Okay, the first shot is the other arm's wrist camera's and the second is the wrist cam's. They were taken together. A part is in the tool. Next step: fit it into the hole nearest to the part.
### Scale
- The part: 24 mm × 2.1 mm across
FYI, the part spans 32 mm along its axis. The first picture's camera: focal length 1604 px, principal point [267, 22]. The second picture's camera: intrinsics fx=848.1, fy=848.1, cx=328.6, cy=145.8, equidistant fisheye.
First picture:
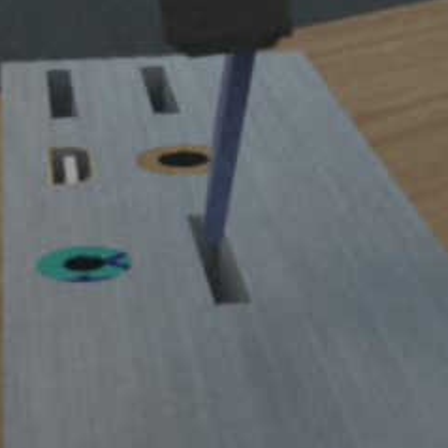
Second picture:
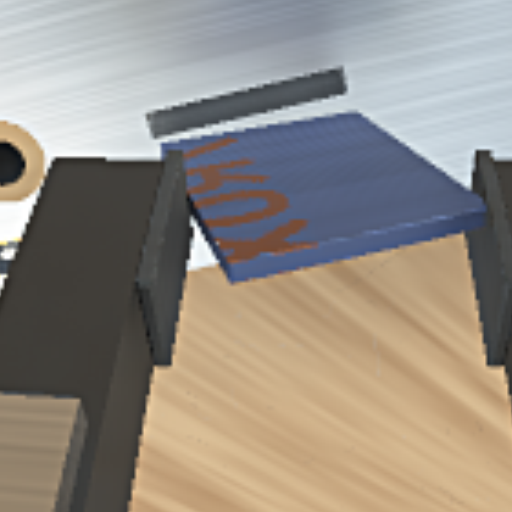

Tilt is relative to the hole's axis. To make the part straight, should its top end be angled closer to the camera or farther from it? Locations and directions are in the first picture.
It should be angled farther from the camera.

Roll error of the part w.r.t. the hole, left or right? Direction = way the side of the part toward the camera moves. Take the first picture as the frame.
Left

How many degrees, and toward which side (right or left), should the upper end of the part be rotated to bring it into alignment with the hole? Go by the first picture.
9° to the left

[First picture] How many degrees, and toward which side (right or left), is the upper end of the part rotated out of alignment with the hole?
9° to the right

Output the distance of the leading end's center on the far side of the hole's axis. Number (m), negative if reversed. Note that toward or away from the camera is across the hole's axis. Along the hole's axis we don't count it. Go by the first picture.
-0.001

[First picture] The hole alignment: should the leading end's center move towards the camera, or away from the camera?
Away

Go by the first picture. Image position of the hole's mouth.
[217, 256]

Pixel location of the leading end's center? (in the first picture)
[217, 181]

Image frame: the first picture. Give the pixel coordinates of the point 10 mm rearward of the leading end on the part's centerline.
[231, 100]

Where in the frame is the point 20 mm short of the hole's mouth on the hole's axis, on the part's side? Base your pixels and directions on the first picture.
[216, 80]

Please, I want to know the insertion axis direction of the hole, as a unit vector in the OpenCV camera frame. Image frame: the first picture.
[0.00, 0.97, 0.24]

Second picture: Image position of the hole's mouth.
[246, 103]

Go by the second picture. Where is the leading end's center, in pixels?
[261, 134]

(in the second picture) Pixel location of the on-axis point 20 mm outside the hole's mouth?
[261, 183]

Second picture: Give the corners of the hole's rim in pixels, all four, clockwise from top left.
[144, 113], [343, 66], [348, 93], [152, 139]

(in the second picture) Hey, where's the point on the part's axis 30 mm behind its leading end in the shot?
[359, 235]

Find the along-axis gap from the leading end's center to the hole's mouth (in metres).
0.009 m

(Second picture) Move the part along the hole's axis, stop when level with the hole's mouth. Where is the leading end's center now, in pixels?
[254, 101]

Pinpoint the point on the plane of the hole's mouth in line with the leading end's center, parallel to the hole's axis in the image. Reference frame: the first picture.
[217, 259]
